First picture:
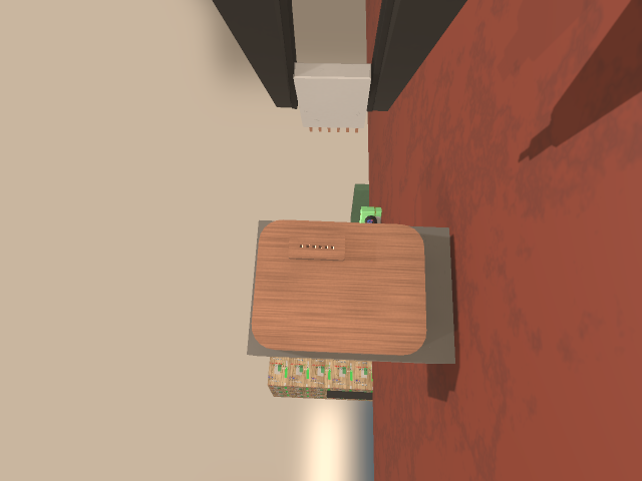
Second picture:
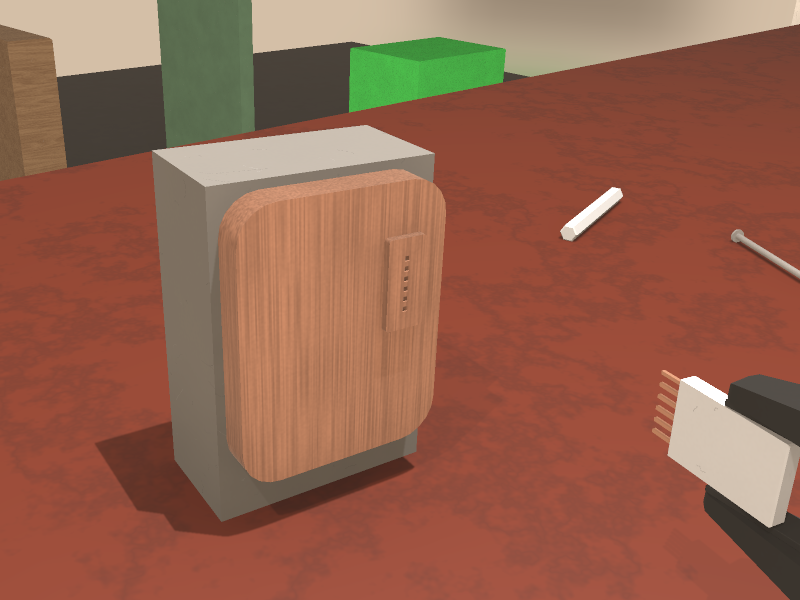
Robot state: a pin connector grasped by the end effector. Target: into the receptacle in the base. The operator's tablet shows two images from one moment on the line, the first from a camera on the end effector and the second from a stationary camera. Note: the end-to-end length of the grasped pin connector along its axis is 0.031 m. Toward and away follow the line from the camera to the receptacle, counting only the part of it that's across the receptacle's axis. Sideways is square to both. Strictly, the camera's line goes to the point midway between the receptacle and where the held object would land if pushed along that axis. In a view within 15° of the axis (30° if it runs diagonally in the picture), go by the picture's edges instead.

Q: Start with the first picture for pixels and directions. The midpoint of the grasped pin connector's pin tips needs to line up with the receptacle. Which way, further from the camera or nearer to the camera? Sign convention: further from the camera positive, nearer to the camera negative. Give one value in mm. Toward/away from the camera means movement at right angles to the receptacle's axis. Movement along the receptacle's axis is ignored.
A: -17.0
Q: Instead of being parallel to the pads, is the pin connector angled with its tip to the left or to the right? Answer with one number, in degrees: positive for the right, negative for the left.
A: +2
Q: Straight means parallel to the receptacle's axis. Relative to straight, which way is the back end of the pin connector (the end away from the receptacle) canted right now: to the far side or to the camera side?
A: Camera side
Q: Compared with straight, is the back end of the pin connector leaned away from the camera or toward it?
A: Toward the camera
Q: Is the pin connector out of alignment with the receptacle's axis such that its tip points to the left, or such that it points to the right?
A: right
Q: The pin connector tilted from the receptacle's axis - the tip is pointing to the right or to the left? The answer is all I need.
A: right
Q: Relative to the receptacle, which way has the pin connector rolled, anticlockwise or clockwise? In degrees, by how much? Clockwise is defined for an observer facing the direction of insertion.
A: 0°
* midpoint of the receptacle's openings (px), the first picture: [316, 246]
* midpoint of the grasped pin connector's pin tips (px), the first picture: [333, 130]
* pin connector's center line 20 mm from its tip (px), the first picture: [332, 95]
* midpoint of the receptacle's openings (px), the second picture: [406, 284]
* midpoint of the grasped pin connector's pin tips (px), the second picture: [658, 401]
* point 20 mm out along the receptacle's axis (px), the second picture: [459, 317]
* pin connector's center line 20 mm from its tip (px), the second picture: [738, 453]
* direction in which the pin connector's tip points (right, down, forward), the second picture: [-0.46, -0.36, 0.81]
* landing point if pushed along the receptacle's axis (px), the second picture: [463, 287]
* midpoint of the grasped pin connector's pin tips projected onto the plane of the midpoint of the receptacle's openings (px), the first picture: [329, 207]
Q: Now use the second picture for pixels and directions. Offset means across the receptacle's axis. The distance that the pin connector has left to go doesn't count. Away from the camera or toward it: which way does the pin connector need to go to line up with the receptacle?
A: toward
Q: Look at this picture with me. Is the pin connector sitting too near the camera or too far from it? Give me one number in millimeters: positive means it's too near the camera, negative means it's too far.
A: -16.7 mm
